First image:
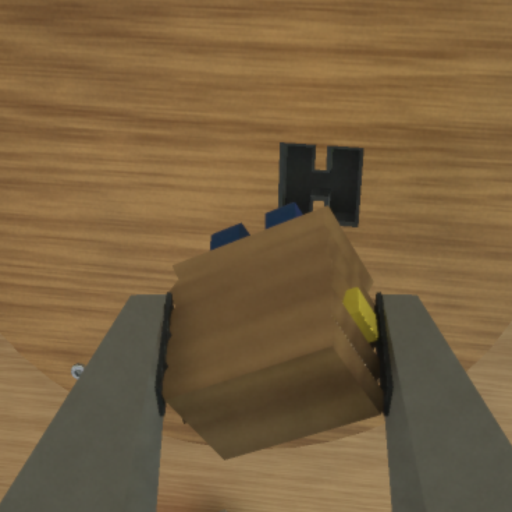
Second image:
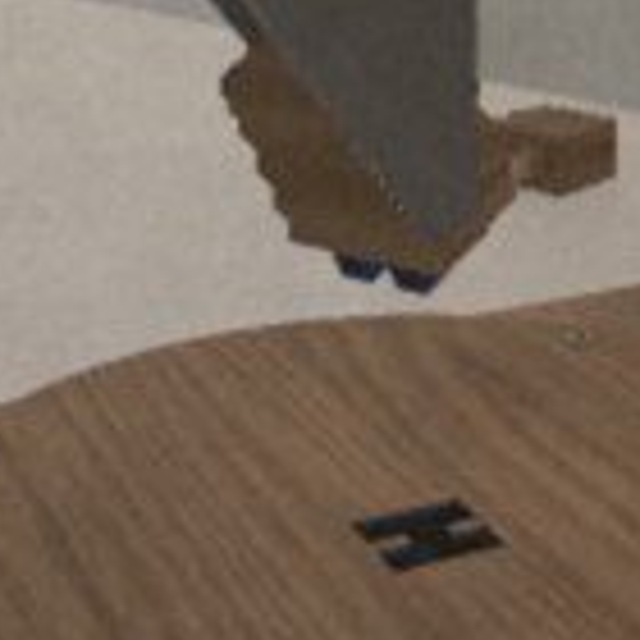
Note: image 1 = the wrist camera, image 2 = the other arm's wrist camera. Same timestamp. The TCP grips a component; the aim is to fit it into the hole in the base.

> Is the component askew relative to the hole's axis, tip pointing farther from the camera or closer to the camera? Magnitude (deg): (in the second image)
16 degrees farther

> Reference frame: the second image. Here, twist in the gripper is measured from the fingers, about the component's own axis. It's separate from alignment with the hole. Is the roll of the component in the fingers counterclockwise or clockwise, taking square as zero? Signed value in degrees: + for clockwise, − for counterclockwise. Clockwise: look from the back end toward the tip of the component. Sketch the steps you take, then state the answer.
Across its tip, its midline runs from [385, 287] to [447, 223]
Square in the fingers, that would run from [371, 279] to [462, 230]
So it's rolled about 27° counterclockwise
Final answer: -27

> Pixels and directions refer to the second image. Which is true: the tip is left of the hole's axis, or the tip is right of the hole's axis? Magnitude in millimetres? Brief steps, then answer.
Tip at [417, 255], hole at [427, 534]
Gap along the axis ≈ 42.1 mm
Pushed straight in, it lands at [432, 520]
Its miss has a component of 6.1 px right
Scale that way ≈ 6.75 px/mm
Offset = 6.1 / 6.75 = 0.9 mm
Final answer: 0.9 mm right

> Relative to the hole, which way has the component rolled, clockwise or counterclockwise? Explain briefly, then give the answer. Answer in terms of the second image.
Across its tip, its midline runs from [385, 287] to [447, 223]
Matched to the hole, that would run from [371, 279] to [462, 230]
So it's rolled about 27° counterclockwise
Final answer: counterclockwise

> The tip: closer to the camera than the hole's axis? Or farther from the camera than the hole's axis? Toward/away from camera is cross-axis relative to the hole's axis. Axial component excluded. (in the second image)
farther

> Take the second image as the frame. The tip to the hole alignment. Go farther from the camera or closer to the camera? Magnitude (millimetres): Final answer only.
4.5 mm closer
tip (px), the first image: [273, 247]
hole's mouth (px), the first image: [319, 185]
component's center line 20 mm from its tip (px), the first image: [273, 336]
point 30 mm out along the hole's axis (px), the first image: [303, 236]
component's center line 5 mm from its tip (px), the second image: [405, 226]
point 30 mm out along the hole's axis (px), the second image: [416, 346]
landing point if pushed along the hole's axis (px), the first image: [302, 173]

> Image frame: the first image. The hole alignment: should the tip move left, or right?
right

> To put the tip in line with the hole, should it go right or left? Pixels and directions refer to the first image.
right

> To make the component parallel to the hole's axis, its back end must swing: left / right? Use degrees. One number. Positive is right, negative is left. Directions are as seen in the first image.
-14

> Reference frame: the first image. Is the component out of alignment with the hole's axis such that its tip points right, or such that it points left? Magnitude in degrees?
14 degrees left
